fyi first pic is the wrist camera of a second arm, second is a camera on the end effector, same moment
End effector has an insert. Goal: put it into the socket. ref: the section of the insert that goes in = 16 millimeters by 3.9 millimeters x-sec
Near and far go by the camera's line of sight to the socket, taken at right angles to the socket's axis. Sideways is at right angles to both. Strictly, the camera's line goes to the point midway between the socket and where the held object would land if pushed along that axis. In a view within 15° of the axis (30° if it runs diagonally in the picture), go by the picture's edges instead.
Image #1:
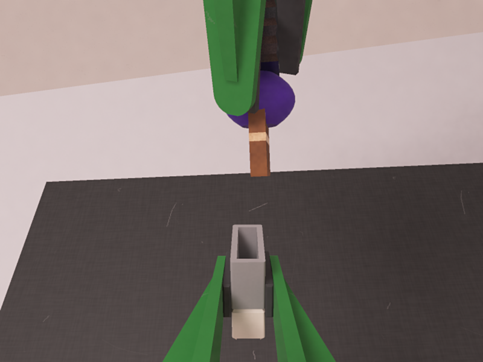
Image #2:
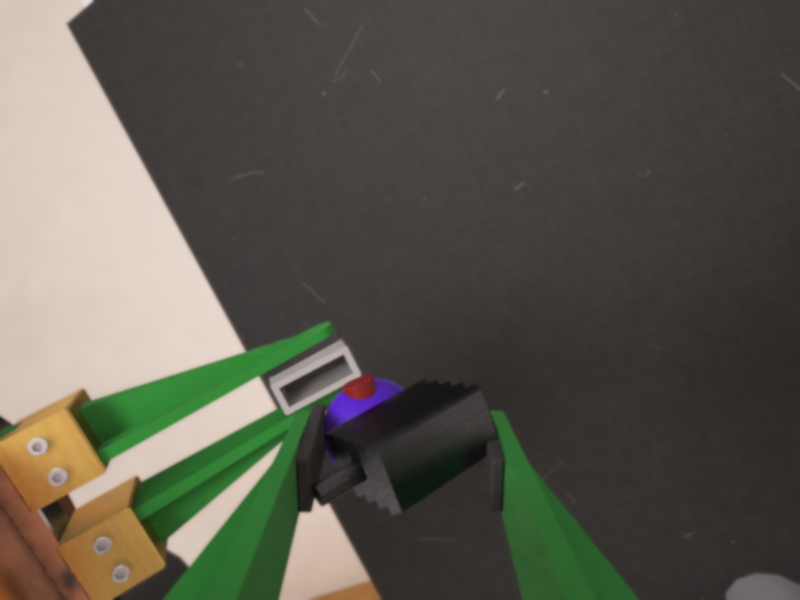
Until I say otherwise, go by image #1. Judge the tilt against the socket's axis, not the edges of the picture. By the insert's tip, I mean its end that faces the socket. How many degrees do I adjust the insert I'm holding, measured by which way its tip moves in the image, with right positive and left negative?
-2°

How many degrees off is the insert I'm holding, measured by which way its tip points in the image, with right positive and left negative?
2°

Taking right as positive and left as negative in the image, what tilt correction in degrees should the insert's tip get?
-2°

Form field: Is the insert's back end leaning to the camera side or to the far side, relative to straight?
The back end leans 18° to the far side.

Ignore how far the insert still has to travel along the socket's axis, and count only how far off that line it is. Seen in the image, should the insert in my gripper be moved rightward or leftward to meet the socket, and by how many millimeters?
Leftward, 3.6 mm

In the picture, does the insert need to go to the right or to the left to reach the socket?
It needs to go to the left.

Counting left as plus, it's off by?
-3.6 mm
